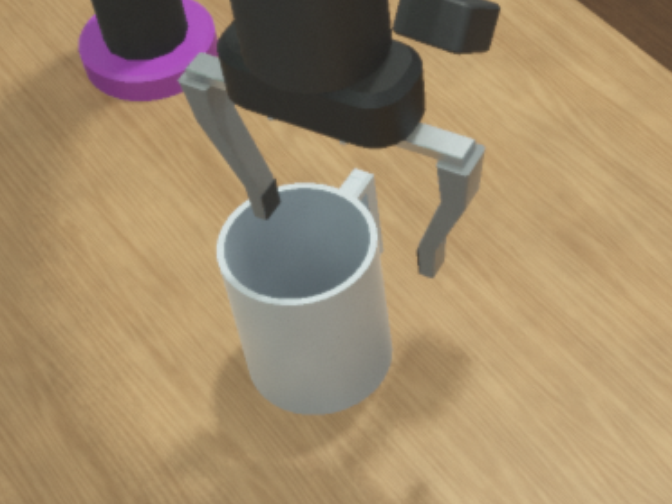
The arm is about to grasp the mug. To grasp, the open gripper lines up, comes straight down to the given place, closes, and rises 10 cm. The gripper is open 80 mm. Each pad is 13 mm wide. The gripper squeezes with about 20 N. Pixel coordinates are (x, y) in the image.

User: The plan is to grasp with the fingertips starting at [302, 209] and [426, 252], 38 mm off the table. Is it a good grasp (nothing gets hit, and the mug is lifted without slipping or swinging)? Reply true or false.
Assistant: true
